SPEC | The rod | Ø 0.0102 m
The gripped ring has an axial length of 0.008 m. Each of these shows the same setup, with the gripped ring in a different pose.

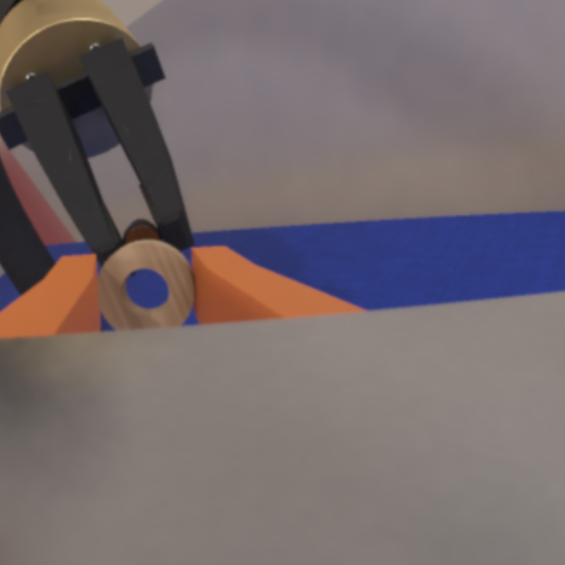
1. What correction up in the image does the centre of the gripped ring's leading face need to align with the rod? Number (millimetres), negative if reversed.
+9.8

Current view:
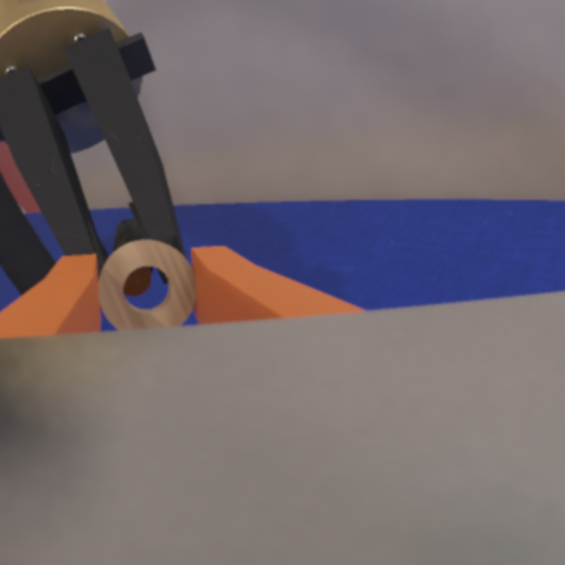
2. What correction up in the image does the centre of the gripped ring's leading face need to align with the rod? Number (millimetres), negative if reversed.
+0.6

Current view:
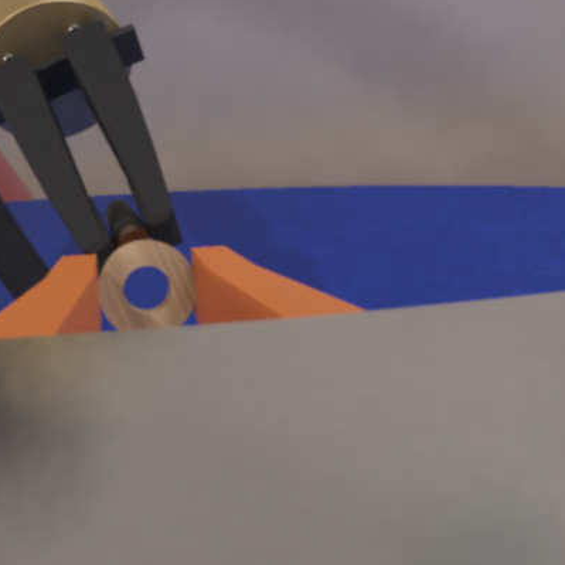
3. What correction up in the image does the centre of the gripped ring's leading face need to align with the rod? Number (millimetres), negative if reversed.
+6.7

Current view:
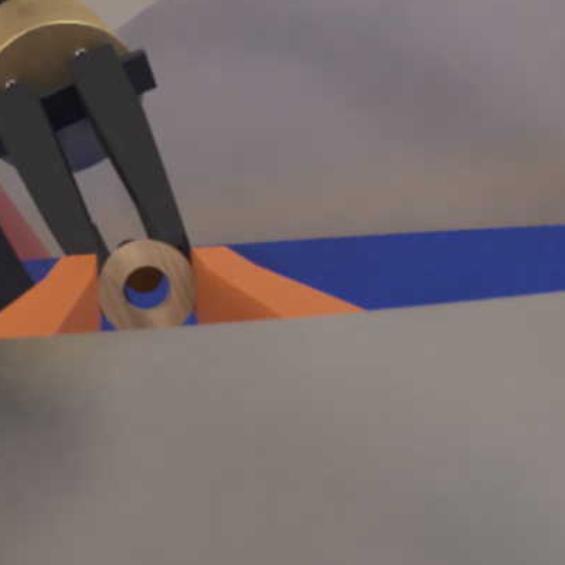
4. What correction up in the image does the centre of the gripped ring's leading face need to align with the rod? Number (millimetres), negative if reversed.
+3.3

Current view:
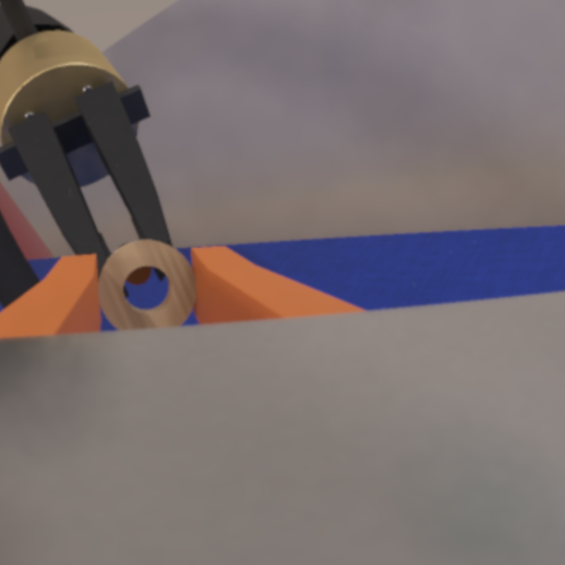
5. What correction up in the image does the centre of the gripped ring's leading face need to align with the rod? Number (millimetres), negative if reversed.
0.0

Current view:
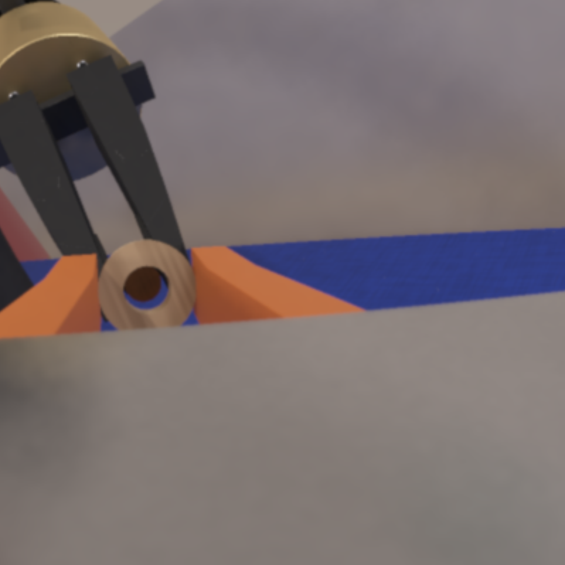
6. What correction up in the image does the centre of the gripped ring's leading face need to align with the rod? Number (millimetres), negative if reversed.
0.0

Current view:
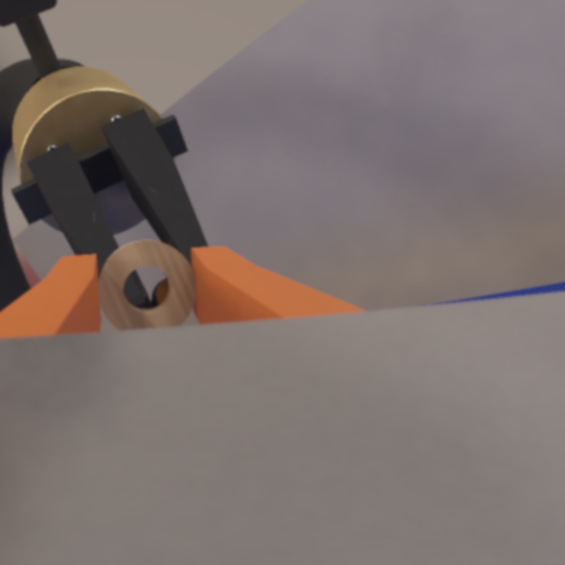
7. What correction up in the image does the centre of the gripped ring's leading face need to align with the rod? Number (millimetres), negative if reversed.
-1.0

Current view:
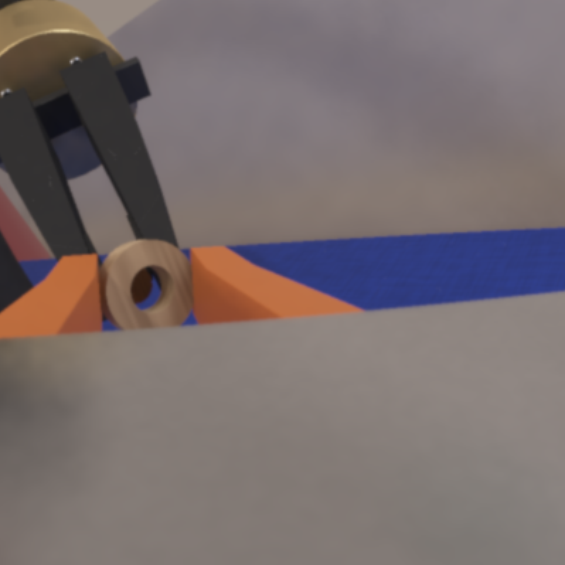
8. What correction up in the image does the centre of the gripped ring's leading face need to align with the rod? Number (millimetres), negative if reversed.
+0.1
